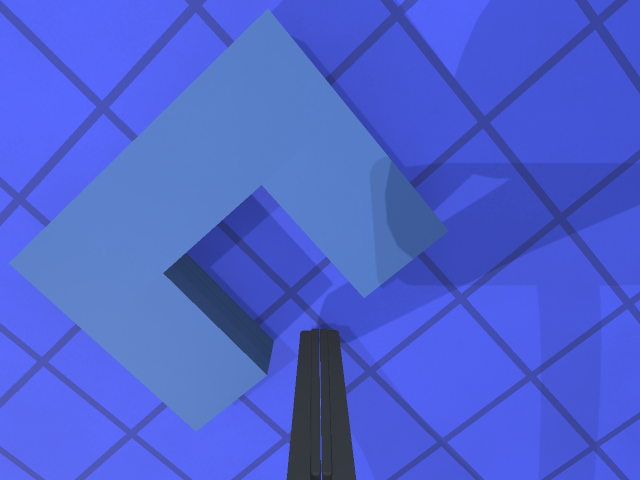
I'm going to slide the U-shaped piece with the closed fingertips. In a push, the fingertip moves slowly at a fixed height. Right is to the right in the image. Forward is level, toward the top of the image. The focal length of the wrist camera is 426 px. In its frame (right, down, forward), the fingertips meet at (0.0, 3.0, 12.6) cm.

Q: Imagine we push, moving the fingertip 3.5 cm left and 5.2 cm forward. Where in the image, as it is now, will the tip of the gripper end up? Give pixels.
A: (185, 162)

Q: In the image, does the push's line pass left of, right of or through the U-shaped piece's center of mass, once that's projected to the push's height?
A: Through it

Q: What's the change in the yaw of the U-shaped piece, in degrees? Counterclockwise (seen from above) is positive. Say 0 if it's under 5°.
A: 0

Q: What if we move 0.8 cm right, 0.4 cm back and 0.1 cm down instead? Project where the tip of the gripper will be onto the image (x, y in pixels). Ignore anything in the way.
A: (346, 353)
